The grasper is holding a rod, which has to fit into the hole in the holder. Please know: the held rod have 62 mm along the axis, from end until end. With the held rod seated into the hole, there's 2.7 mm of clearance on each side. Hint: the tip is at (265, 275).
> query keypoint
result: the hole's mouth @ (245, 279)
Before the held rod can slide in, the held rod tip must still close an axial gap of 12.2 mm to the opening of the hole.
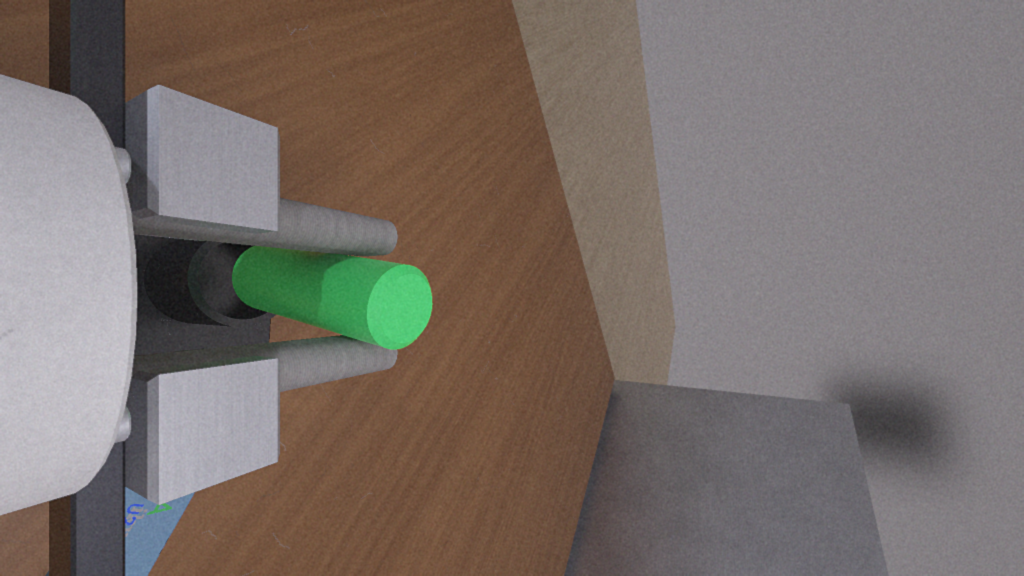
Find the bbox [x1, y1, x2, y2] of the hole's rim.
[197, 239, 285, 319]

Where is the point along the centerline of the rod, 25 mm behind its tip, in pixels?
(314, 287)

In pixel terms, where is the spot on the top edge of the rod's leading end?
(266, 248)

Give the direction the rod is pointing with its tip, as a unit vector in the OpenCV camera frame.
[-0.87, -0.15, 0.47]

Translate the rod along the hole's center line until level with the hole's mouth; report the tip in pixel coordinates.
(245, 276)
